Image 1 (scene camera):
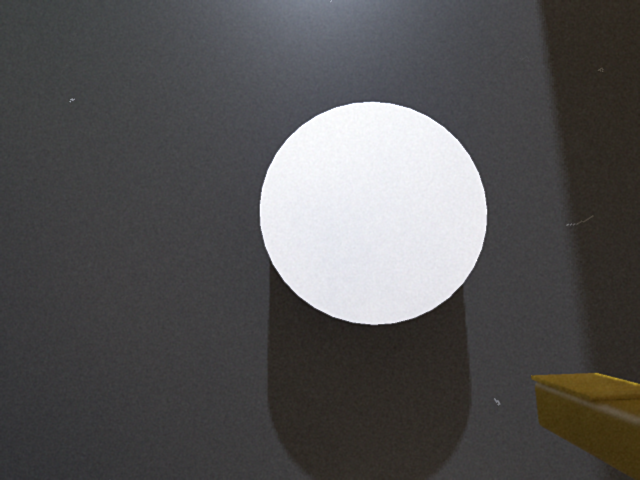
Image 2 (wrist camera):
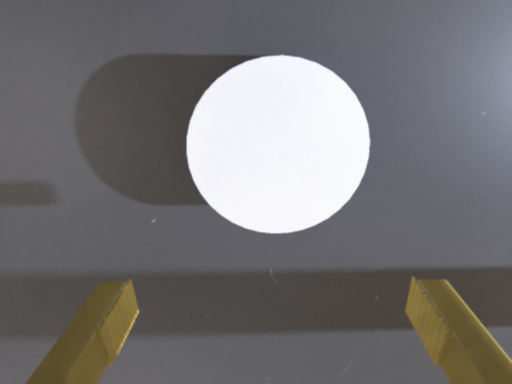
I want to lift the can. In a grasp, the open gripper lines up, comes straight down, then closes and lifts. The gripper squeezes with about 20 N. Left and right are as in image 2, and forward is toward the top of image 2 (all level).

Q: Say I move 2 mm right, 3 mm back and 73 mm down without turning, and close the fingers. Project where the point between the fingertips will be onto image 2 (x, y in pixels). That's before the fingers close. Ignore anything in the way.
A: (272, 209)

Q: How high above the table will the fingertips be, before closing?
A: 18 mm

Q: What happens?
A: It slips out as the fingers close.

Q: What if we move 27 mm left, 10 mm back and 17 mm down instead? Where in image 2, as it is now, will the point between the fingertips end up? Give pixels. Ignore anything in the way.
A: (204, 284)
